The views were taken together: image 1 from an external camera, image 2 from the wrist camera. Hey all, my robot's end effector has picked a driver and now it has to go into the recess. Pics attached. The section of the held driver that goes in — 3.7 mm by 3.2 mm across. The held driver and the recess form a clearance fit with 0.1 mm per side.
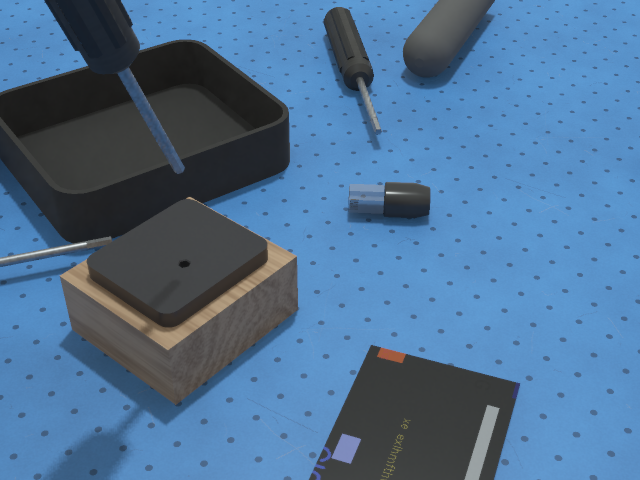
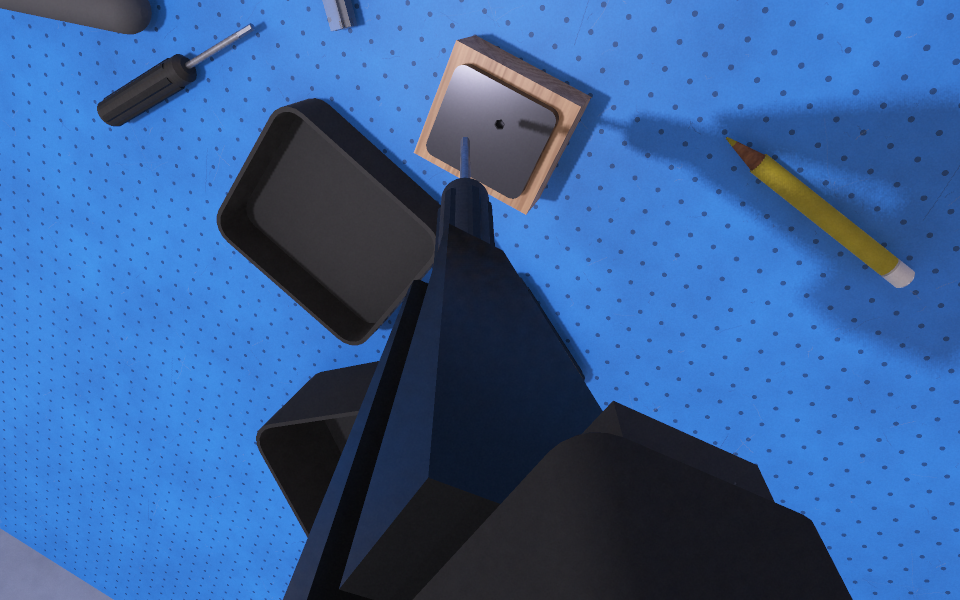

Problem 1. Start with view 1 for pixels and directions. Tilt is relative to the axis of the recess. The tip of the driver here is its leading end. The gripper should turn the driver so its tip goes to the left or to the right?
So the tip goes to the left.
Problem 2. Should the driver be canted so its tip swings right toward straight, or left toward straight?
Left
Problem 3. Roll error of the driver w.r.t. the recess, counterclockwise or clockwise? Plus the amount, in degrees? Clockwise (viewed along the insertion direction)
Can't tell exactly from this view: somewhere between 33° clockwise and 3° clockwise. I'd look again from closer, or from another side.
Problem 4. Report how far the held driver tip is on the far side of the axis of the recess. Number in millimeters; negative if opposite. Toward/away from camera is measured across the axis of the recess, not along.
2.0
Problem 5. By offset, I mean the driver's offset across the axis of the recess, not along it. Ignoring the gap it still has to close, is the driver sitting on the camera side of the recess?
No
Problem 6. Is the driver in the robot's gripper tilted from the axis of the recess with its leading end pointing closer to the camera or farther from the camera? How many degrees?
14° farther
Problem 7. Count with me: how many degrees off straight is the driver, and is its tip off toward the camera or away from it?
14 degrees, away from the camera.
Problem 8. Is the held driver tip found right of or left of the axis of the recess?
right
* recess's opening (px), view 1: (184, 263)
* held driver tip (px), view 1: (179, 170)
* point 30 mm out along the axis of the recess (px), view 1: (175, 192)
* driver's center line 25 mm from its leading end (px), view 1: (150, 119)
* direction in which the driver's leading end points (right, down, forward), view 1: [0.23, 0.56, 0.80]
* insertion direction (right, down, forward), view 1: [0.00, 0.78, 0.62]
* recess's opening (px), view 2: (499, 124)
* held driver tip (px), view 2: (465, 140)
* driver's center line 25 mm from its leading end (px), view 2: (465, 165)
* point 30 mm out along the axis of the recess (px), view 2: (477, 139)
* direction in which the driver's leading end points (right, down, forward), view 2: [-0.02, -0.57, 0.82]
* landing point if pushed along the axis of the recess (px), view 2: (493, 121)
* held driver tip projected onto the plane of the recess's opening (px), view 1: (189, 259)
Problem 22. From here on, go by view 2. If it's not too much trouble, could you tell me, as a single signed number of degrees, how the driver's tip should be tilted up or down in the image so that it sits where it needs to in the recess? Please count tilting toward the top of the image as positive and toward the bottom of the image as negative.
-8°
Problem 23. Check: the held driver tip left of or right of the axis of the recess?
left
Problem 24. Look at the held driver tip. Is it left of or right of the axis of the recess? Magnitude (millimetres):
2.7 mm left
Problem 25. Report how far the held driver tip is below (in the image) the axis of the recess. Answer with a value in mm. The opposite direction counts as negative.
-1.0
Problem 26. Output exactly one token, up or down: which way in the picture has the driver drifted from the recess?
up
